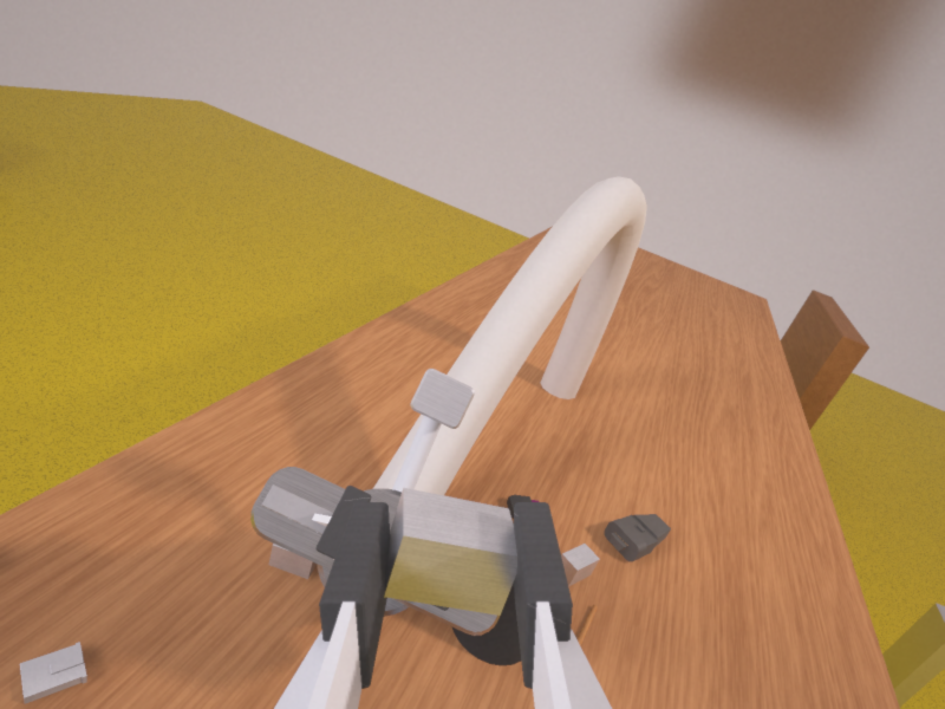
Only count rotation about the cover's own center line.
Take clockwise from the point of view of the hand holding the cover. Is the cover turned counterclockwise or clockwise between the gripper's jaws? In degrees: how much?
17 degrees clockwise
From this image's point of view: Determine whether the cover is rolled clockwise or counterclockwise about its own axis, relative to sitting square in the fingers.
Clockwise
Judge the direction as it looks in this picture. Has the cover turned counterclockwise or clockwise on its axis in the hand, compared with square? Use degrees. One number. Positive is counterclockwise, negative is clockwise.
-17
